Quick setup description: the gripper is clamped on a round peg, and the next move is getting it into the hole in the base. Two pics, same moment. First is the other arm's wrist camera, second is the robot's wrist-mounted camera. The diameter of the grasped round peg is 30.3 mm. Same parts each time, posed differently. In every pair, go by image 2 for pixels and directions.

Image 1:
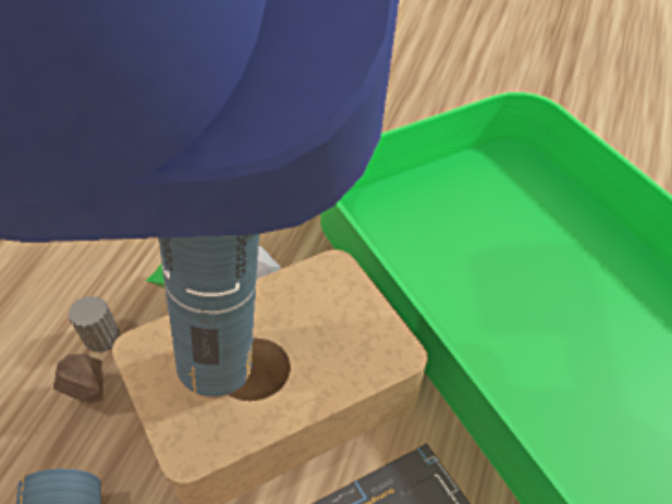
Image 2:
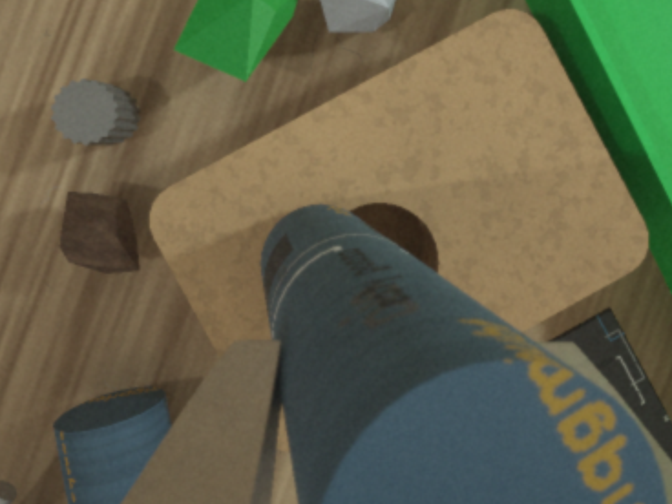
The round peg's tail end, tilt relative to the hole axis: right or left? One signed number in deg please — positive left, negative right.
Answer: -9

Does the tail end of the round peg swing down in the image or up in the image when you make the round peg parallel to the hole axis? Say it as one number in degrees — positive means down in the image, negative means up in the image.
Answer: -1
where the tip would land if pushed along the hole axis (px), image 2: [319, 260]

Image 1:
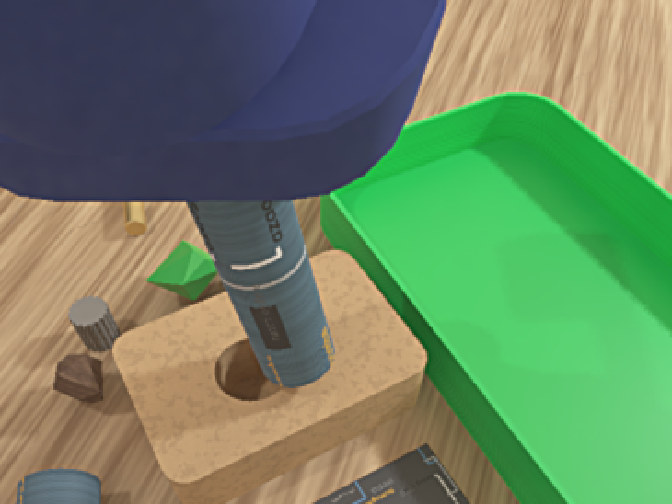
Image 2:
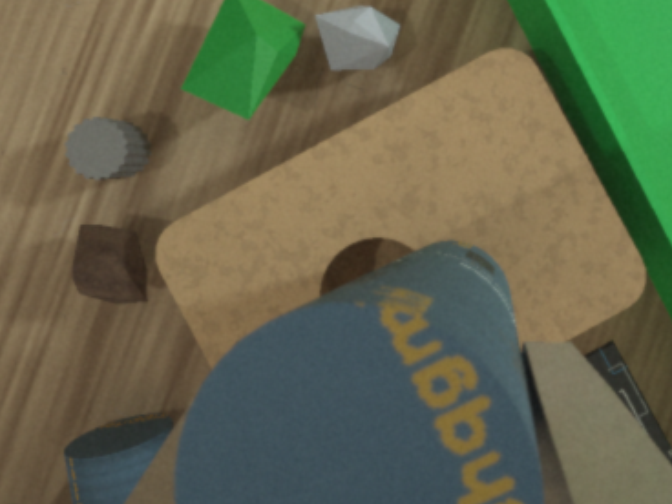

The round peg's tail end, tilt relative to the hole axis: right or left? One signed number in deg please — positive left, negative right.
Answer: 10

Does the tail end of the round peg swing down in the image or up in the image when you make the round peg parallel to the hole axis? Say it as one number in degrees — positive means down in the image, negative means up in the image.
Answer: 4
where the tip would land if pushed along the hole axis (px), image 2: [448, 293]
